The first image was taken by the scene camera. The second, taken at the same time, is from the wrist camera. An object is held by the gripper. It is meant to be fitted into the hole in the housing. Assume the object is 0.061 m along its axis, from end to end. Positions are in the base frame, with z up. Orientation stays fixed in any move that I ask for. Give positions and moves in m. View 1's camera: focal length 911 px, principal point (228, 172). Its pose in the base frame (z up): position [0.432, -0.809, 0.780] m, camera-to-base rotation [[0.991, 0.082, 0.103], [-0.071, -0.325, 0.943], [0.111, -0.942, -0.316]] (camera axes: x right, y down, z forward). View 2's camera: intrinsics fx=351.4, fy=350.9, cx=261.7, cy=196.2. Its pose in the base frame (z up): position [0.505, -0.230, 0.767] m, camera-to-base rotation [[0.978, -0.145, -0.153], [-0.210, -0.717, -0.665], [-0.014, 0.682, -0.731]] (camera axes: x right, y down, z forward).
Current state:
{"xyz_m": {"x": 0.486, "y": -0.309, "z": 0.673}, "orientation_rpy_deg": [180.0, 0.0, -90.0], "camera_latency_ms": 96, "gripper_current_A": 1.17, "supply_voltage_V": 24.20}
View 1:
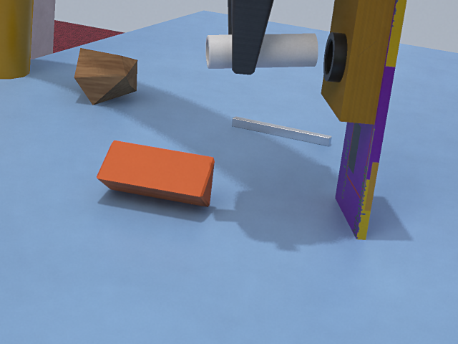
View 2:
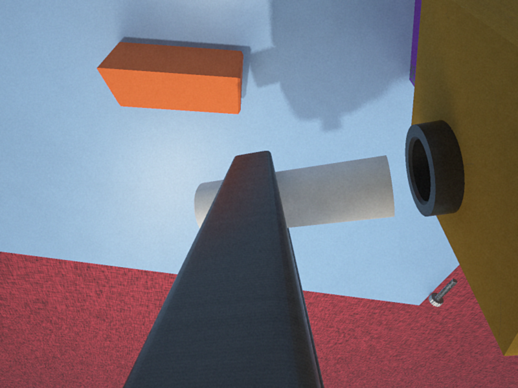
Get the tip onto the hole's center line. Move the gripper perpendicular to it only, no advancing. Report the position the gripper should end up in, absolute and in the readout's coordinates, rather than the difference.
{"x": 0.486, "y": -0.308, "z": 0.670}
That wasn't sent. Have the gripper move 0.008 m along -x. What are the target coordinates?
{"x": 0.478, "y": -0.309, "z": 0.673}
